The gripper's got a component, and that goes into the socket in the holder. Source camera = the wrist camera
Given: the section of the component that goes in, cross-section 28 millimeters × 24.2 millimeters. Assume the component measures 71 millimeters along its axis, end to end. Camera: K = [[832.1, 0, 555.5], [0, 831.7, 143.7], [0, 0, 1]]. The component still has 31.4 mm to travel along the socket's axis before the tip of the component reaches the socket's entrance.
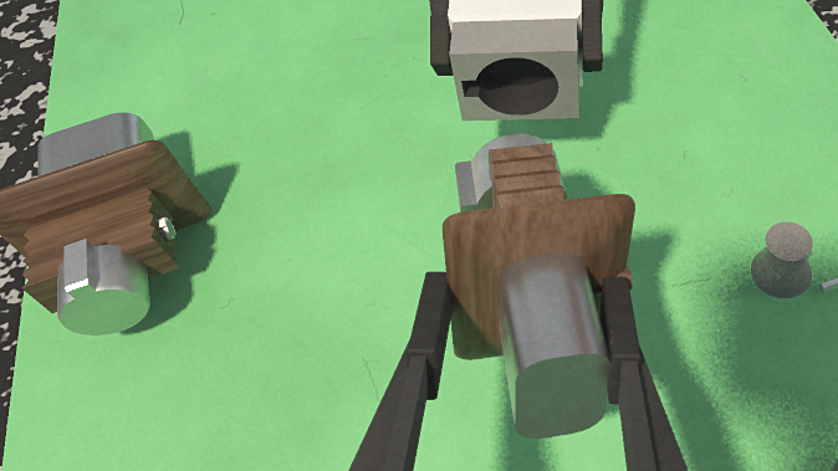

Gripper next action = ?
Swing the component's back end 10° left and 6° away from the camera, pivoting on its tip. Twist it 5° counterclockwise, as seen from its back end. Move the component 2.6 mm away from the camera. Then push it straight in.
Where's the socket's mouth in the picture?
[517, 87]
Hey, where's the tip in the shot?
[513, 163]
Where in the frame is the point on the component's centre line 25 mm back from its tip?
[527, 234]
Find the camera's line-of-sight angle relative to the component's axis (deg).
47°
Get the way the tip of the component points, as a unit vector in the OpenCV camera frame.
[-0.18, -0.70, 0.69]
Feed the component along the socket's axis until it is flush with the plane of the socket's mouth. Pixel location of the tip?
[516, 81]
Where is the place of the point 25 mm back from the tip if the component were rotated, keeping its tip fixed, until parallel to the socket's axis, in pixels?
[509, 240]
